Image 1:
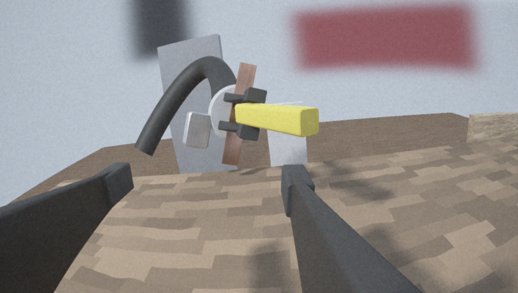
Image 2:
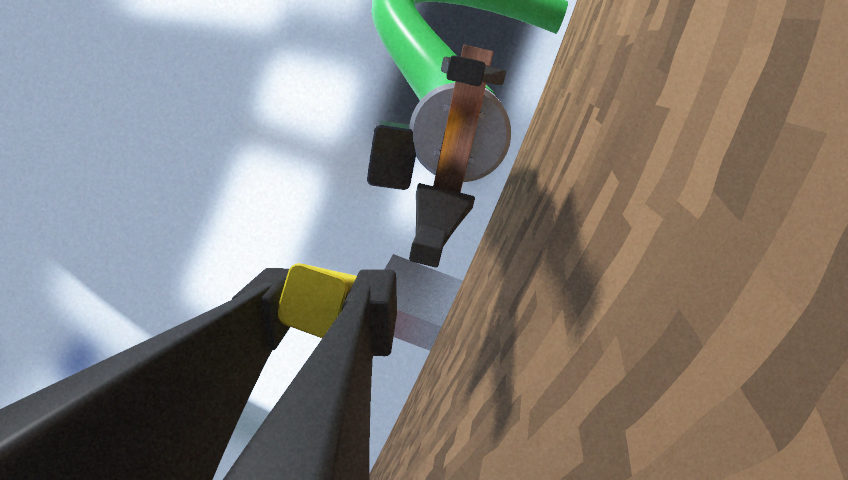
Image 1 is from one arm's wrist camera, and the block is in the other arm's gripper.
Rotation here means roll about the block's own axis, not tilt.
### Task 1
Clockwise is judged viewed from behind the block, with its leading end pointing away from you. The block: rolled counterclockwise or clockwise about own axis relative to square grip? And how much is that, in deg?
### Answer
16.7 degrees clockwise
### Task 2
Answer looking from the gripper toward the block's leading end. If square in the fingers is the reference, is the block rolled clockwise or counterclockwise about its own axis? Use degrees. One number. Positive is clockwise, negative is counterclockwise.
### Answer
16.7
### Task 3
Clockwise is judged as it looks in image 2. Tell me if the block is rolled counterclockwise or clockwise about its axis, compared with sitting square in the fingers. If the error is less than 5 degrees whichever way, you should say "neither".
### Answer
clockwise
